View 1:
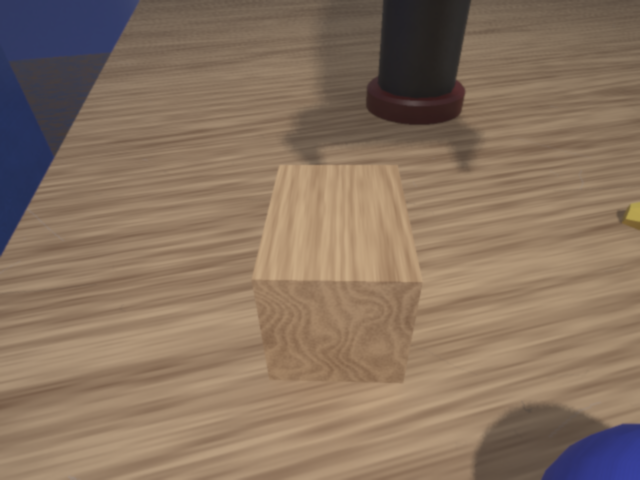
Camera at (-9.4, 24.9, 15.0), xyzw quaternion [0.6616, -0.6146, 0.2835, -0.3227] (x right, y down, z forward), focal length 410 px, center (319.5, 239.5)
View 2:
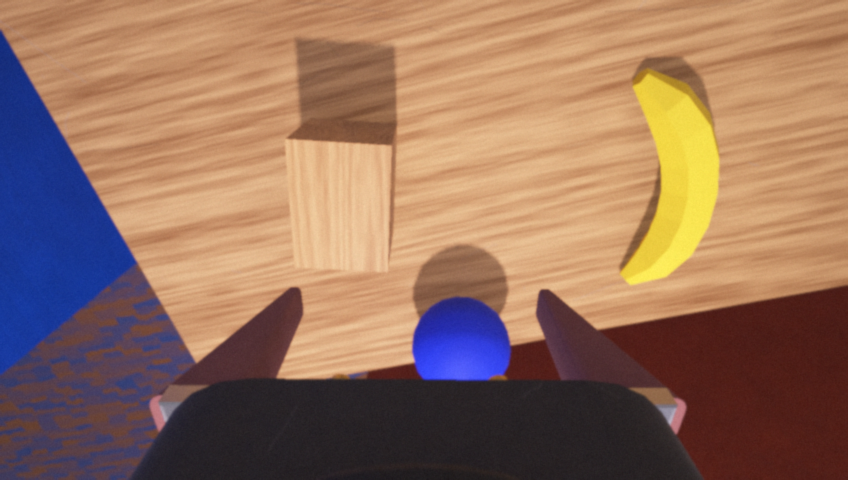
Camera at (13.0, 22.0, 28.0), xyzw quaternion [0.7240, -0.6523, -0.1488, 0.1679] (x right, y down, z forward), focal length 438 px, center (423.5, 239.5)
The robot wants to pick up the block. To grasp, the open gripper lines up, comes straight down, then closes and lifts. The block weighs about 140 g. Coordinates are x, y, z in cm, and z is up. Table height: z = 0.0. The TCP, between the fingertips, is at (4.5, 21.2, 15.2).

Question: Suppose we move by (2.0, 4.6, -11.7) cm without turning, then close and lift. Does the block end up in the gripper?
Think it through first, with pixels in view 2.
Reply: Open fingertips: (271, 147) and (416, 148)
Their height above the table: 3.5 cm
Way in: clear.
The fingers overlap it by 2.2 cm from their tips.
Width at the pads: 5.4 cm
Once gripped, the pads press on it head-on.
Weight: about 140 g
Center of mass: (347, 192), 2.9 cm horizontally from the middle of where it's gripped
The pads can hold that.
Answer: Yes.

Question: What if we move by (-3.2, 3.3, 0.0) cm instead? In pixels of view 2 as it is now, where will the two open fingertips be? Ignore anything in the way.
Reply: (215, 363) and (433, 364)

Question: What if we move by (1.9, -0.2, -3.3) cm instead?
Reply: (326, 214) and (531, 215)

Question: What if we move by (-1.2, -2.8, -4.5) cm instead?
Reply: (388, 271) and (567, 273)

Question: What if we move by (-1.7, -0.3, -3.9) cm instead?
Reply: (332, 283) and (515, 285)
